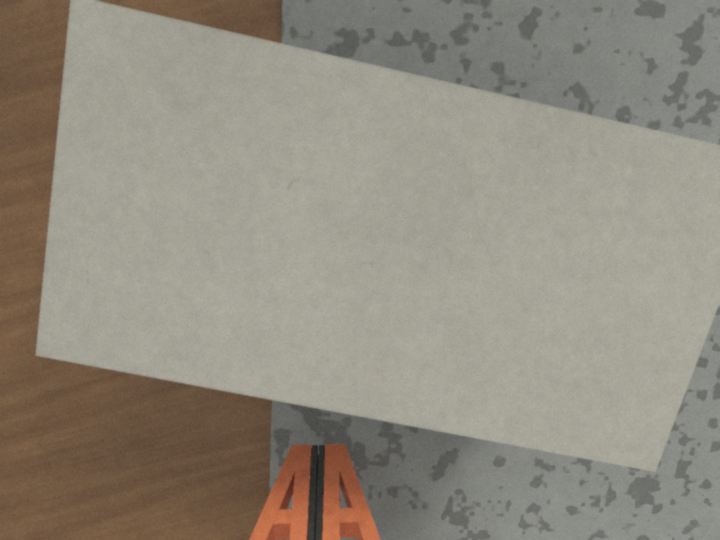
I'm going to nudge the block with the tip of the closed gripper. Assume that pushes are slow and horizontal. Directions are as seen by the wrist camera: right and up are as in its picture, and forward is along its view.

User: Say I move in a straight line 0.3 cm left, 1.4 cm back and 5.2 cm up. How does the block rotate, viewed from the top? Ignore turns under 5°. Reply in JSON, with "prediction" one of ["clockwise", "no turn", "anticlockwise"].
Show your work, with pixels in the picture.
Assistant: The push goes from [318, 451] to [301, 215].
In the picture, it goes mostly up.
The center of mass is at [382, 219]. Projected to the push's height, it's at [376, 200].
The push's line passes left of the center of mass.
Pushing up, left of the center of mass, turns it clockwise.
Answer: {"prediction": "clockwise"}
